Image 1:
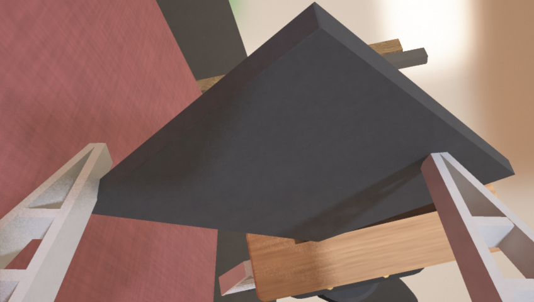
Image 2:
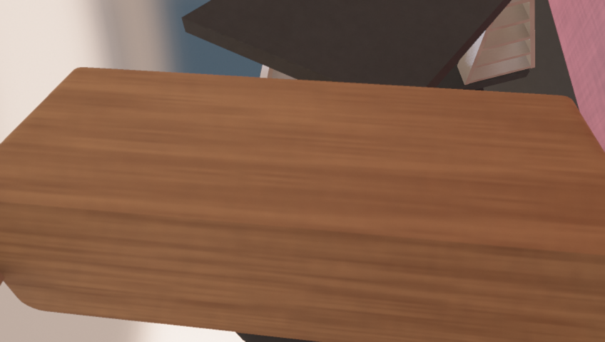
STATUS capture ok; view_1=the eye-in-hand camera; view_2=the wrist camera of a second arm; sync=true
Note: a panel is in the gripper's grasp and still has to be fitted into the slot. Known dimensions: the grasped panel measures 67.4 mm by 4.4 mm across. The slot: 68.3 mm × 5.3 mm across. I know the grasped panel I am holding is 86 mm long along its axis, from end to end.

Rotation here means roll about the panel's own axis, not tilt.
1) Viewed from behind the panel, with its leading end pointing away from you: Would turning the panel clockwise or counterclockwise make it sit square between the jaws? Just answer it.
Clockwise
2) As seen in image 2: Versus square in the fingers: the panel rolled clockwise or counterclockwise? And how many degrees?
12.4 degrees clockwise
